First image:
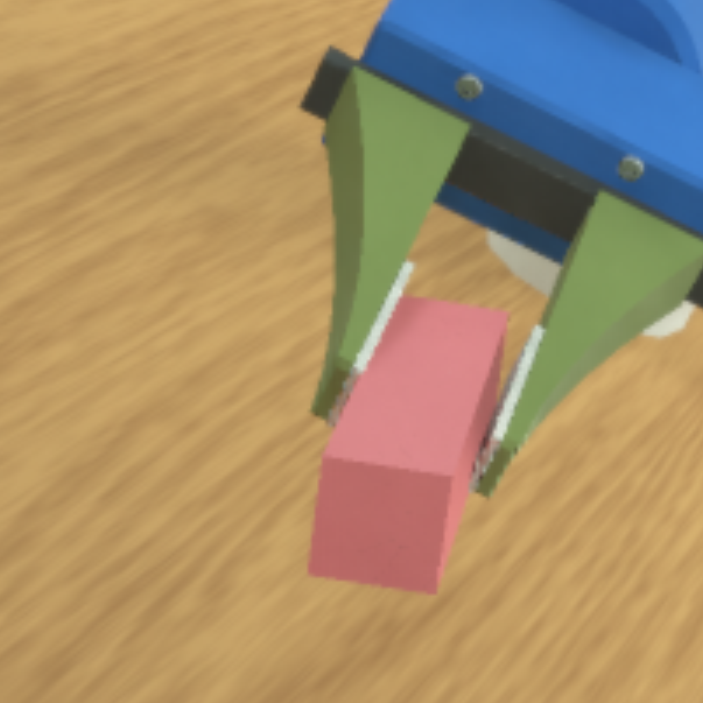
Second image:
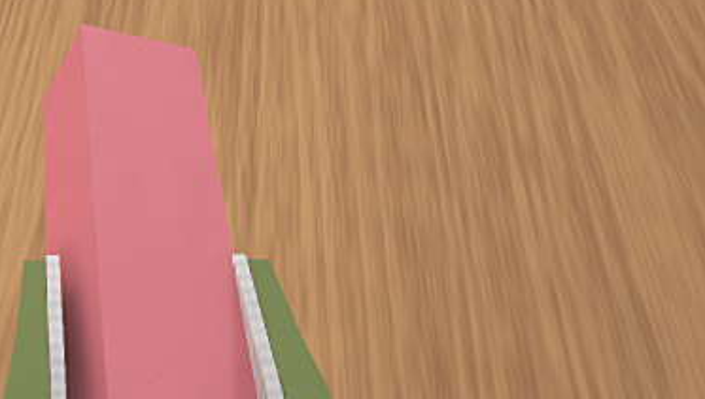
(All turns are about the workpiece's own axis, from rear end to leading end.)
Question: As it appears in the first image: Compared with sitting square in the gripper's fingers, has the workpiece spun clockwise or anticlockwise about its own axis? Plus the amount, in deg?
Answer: 18° anticlockwise
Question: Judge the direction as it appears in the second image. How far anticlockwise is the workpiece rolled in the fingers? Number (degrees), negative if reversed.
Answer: -18
